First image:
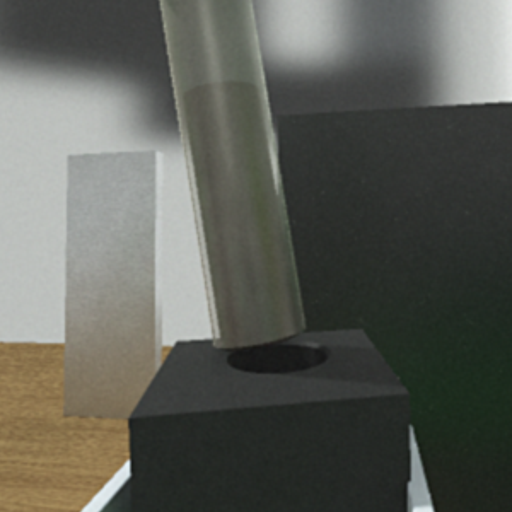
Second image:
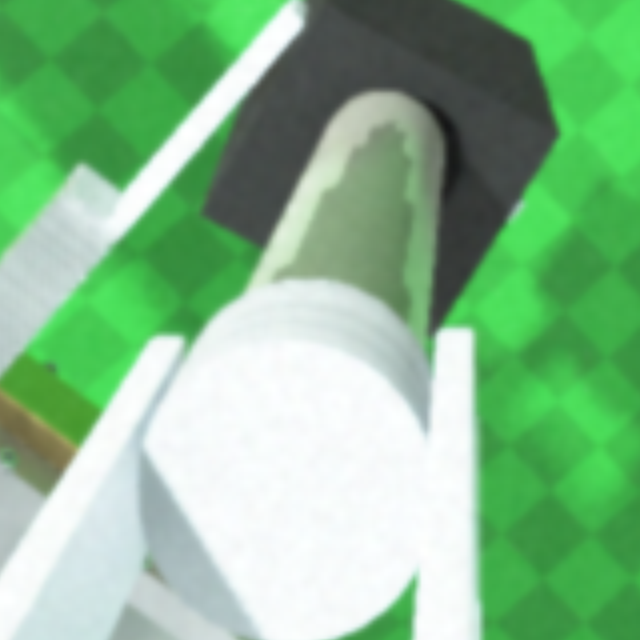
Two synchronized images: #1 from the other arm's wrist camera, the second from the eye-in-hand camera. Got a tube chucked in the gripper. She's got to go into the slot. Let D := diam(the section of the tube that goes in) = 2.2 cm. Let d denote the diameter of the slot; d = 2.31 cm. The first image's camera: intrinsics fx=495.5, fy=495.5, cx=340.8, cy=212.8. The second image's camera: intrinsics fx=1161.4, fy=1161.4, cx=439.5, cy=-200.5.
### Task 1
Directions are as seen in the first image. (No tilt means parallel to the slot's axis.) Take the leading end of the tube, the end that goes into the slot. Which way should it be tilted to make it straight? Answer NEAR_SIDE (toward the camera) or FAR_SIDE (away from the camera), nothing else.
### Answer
FAR_SIDE

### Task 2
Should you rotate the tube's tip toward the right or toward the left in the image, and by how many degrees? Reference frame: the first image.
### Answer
Toward the left, 8°

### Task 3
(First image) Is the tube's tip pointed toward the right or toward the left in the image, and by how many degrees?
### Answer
Toward the right, 8°

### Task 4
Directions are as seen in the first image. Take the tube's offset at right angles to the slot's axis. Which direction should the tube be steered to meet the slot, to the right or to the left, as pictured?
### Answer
It should be steered to the right.

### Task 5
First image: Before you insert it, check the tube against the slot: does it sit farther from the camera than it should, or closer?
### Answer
Farther
